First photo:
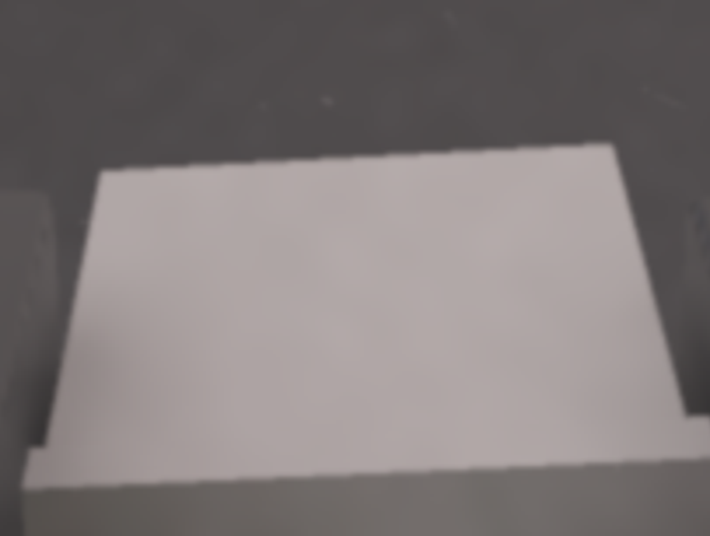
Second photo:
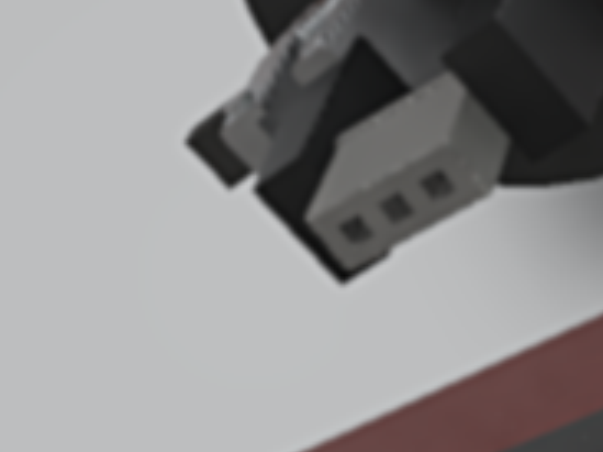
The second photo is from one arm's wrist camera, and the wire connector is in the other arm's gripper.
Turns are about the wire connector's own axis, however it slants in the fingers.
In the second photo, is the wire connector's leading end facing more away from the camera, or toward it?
Toward
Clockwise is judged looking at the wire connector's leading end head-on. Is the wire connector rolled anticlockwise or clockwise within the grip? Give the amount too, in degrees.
4° clockwise
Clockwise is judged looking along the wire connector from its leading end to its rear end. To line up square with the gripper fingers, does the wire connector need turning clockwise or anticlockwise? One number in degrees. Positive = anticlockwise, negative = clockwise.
+4
